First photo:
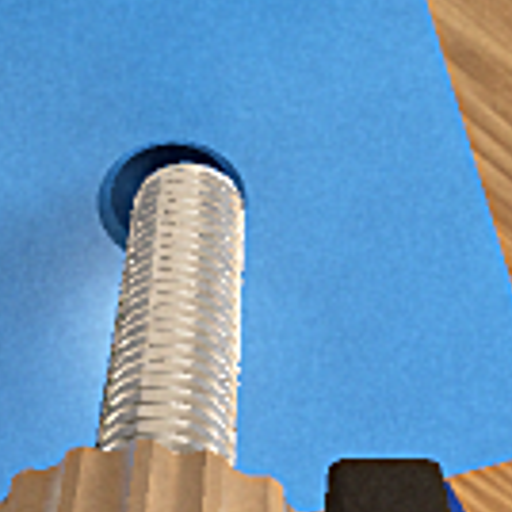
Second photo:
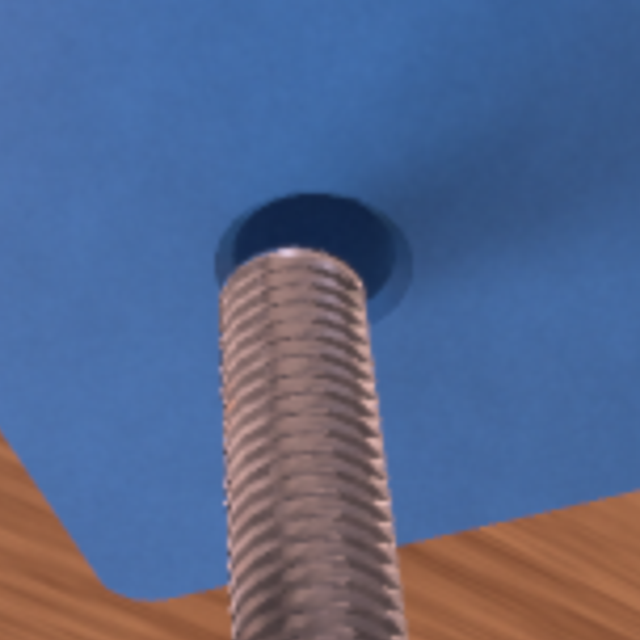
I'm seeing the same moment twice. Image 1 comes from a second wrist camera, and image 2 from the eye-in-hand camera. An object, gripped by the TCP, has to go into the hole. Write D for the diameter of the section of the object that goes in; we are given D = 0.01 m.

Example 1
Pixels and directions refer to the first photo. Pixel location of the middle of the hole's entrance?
(171, 203)

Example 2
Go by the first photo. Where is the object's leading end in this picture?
(188, 208)

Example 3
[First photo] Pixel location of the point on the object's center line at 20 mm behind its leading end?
(174, 350)

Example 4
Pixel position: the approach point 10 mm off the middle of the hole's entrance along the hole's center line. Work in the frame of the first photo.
(173, 268)

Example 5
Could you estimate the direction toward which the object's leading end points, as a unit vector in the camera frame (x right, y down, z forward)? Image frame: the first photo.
[0.08, -0.43, 0.90]

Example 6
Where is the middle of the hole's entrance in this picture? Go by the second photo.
(313, 267)

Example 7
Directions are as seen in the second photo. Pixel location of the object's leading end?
(291, 299)

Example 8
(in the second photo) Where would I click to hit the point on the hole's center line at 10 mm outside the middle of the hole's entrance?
(311, 373)

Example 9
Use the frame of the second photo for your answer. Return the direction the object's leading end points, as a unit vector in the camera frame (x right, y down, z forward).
[-0.08, -0.62, 0.78]

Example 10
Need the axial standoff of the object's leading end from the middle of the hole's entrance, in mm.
2.2

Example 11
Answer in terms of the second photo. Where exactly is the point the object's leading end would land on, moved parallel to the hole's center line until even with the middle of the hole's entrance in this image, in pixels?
(292, 277)

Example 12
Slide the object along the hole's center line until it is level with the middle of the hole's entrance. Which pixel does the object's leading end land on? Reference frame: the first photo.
(188, 195)

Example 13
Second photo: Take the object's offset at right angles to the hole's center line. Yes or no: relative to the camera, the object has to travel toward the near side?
Yes

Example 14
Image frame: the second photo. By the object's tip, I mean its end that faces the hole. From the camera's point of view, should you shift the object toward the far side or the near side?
The near side

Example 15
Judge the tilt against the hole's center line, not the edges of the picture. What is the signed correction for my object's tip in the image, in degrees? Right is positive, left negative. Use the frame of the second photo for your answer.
4.5°

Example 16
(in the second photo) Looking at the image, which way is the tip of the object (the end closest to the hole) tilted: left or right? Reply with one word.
left
